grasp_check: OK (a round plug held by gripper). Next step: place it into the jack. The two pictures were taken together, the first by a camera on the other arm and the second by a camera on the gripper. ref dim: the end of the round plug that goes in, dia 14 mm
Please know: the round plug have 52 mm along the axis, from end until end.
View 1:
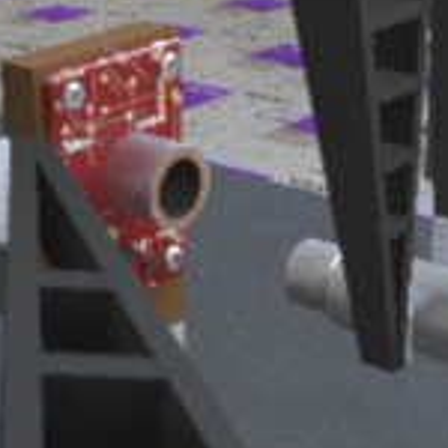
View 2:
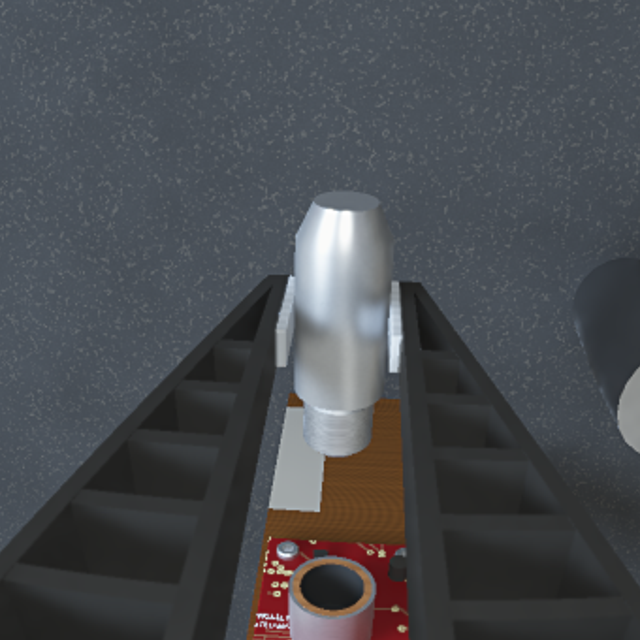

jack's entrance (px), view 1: (180, 188)
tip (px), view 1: (296, 269)
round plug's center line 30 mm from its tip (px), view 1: (420, 307)
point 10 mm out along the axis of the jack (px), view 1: (214, 198)
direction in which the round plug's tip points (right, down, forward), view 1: [-0.69, -0.20, 0.70]
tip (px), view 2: (337, 442)
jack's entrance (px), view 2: (332, 586)
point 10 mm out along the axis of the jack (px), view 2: (333, 555)
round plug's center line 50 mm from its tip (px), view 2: (346, 211)
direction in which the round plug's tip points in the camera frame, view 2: [-0.07, 0.90, 0.44]
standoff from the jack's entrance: 32.2 mm
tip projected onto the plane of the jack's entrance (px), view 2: (332, 553)
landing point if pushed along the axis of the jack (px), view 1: (182, 232)
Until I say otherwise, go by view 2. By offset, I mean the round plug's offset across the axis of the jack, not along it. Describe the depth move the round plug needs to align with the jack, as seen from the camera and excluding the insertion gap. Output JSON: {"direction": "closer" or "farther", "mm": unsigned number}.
{"direction": "closer", "mm": 10.6}
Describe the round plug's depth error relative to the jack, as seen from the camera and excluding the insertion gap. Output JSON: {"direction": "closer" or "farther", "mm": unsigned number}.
{"direction": "farther", "mm": 10.6}
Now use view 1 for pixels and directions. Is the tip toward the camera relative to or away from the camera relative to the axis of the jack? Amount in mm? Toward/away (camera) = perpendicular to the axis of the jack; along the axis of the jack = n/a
away, 5.2 mm
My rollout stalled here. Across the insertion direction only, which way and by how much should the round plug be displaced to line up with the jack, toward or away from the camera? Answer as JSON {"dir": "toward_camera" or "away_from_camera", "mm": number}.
{"dir": "toward_camera", "mm": 5.2}
